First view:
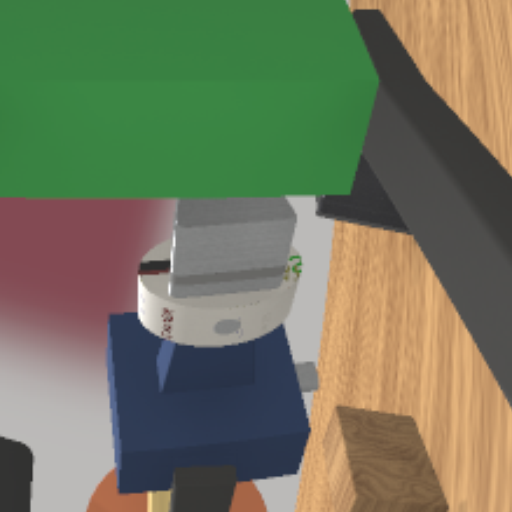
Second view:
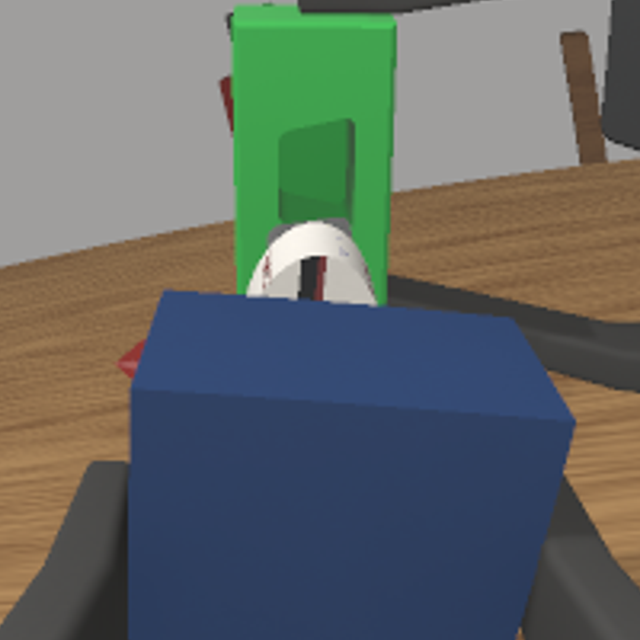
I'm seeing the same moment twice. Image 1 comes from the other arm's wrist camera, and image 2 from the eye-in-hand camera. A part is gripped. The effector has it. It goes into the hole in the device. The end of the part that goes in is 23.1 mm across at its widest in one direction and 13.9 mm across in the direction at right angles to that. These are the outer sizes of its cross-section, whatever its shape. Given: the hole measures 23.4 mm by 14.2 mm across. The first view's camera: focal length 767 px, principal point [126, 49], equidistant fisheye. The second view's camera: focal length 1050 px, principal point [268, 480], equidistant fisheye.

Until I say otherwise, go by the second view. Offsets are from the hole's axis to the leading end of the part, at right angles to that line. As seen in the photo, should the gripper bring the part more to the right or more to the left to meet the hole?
It should bring it more to the right.

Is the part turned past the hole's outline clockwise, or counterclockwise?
clockwise

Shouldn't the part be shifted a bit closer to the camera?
Yes

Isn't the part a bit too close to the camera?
No
